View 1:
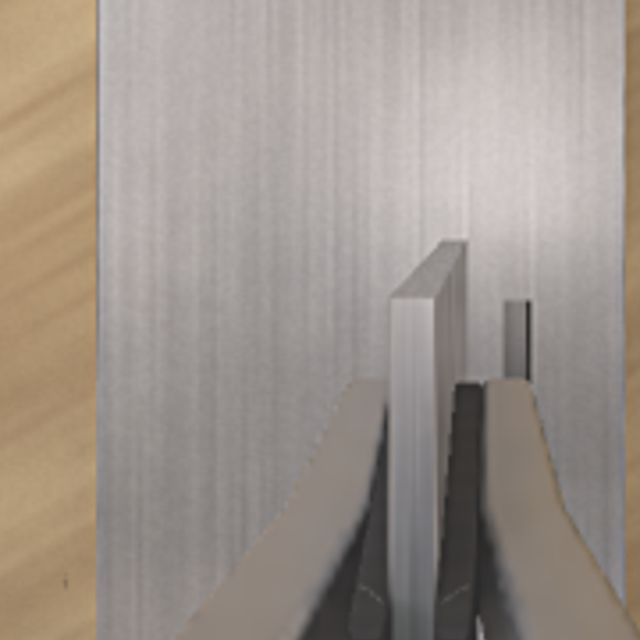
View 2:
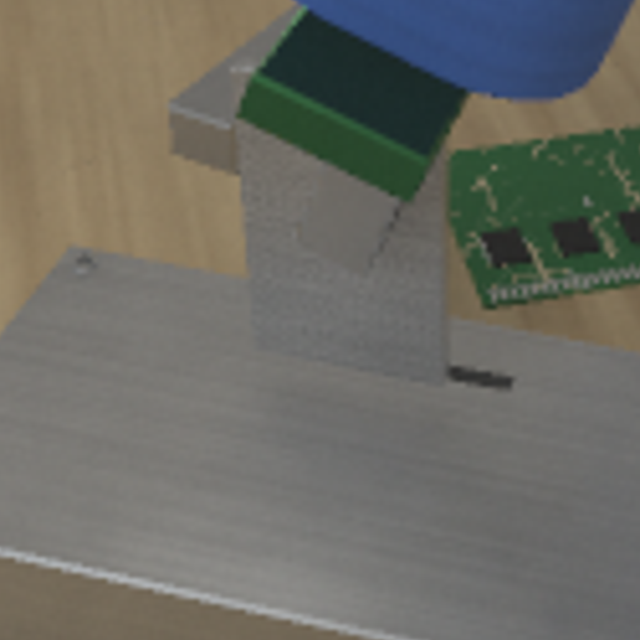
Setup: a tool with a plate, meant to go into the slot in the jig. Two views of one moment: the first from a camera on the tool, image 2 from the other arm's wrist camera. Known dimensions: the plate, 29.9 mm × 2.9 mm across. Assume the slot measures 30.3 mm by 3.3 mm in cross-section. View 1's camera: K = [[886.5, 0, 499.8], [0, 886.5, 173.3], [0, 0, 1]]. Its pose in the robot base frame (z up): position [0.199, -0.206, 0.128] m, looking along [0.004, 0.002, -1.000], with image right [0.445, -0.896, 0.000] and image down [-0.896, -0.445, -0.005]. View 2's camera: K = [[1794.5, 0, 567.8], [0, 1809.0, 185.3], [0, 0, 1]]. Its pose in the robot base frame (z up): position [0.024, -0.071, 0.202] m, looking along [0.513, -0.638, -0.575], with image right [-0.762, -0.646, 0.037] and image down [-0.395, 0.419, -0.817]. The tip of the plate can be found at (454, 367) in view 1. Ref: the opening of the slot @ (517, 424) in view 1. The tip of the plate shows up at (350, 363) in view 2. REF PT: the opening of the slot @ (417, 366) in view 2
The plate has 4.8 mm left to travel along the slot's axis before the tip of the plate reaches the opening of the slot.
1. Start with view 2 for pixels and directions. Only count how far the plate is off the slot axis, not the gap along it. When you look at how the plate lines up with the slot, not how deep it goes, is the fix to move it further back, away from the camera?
Yes

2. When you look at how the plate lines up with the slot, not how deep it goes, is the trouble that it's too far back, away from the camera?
No

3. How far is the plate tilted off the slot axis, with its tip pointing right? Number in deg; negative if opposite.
0

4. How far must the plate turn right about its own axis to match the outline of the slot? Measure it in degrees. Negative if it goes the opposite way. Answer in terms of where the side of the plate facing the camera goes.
0
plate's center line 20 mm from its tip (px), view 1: (443, 412)
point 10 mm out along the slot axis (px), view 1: (519, 448)
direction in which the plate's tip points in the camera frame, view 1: [0.00, 0.00, 1.00]
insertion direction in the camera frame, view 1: [0.00, 0.00, 1.00]
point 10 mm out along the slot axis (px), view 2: (416, 315)
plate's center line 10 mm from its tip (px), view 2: (348, 311)
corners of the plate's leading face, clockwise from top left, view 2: (261, 339), (448, 375), (443, 388), (254, 350)
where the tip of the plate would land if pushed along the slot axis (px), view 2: (351, 387)
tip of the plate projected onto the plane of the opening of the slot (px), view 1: (456, 358)
